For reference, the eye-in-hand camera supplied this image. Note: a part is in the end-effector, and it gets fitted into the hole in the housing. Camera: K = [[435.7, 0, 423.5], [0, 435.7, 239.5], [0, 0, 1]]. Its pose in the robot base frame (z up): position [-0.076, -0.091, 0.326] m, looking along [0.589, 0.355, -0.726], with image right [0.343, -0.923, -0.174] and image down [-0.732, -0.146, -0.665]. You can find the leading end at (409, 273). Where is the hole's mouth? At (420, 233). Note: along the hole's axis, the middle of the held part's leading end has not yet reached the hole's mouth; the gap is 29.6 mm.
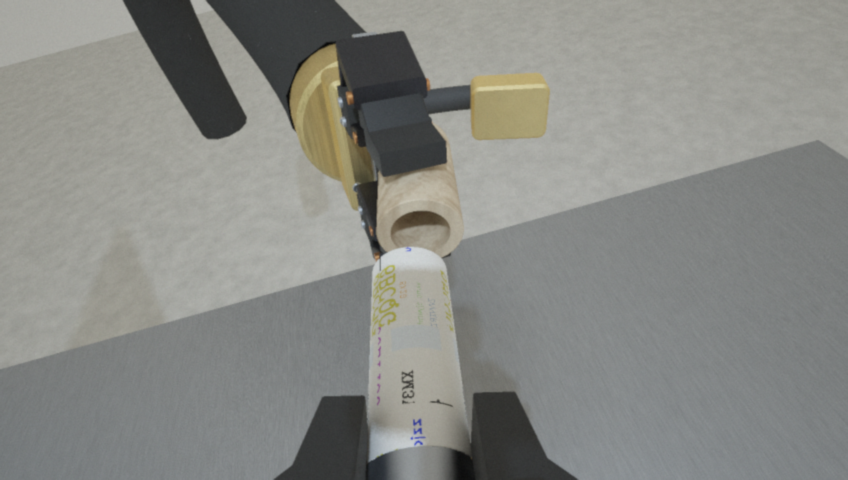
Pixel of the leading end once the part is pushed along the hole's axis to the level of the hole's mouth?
(407, 206)
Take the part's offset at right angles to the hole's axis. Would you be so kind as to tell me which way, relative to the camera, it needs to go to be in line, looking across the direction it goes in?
Away from the camera
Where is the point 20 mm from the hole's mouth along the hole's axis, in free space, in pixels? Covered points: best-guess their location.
(423, 276)
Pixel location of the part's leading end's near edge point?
(407, 246)
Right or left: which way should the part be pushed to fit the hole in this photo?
It should be pushed to the right.
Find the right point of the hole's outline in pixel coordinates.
(450, 231)
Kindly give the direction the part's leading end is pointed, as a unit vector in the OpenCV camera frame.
[-0.06, -0.67, 0.74]
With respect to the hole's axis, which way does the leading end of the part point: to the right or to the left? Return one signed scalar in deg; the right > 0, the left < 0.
-1
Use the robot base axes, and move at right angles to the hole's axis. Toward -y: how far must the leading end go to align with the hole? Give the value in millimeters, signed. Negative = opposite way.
2
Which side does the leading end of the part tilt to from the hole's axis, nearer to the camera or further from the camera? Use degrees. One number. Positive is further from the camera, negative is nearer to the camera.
2
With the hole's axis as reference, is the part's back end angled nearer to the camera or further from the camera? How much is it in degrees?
Nearer, 2°
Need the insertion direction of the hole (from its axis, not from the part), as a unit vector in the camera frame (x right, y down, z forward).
[-0.05, -0.70, 0.71]
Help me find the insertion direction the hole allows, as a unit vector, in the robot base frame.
[0.91, 0.40, -0.04]
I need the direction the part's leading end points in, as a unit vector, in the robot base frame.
[0.91, 0.42, -0.08]
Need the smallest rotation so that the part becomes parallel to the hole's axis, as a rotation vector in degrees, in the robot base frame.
[1, -2, -1]
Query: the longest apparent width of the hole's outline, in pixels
60 px
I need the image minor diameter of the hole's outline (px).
43 px
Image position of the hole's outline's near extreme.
(419, 210)
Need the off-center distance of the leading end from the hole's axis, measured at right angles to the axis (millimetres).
14 mm
